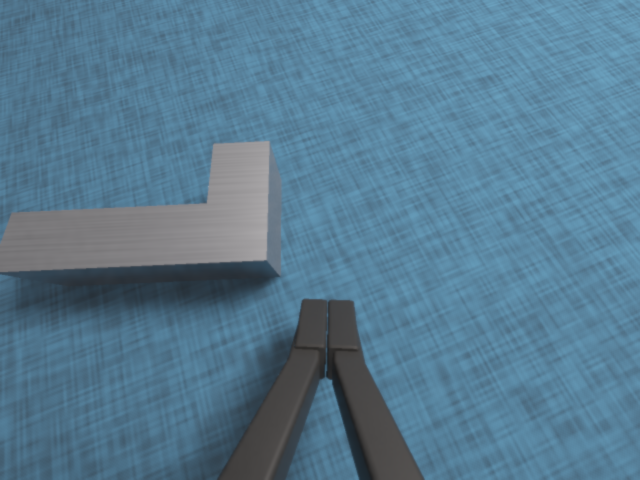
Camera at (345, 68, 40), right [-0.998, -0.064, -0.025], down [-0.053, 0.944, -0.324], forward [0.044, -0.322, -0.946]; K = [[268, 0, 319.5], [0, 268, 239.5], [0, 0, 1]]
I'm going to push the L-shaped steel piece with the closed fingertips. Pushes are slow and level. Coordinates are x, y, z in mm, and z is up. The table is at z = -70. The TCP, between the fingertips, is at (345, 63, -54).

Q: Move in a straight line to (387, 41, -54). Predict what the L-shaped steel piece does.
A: It slides, and turns counterclockwise by about 15° (seen from above).
